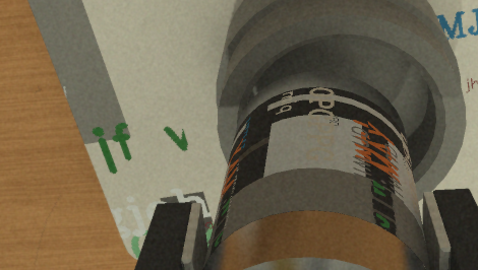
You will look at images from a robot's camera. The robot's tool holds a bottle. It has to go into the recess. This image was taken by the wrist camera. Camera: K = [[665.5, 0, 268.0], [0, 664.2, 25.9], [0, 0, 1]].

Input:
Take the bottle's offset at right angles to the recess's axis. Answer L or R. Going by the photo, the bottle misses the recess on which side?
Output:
L

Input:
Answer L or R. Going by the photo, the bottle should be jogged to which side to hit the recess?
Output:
R

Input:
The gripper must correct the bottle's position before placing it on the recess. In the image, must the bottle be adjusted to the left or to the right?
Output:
To the right

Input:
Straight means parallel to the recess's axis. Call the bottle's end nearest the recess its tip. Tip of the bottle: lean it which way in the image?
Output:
Left

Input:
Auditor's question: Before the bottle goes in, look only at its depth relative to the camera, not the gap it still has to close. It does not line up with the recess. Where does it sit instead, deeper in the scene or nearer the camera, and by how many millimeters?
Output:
Nearer the camera, 2 mm

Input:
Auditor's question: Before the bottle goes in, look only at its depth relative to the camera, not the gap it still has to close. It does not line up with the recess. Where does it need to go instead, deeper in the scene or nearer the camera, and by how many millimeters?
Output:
Deeper in the scene, 2 mm
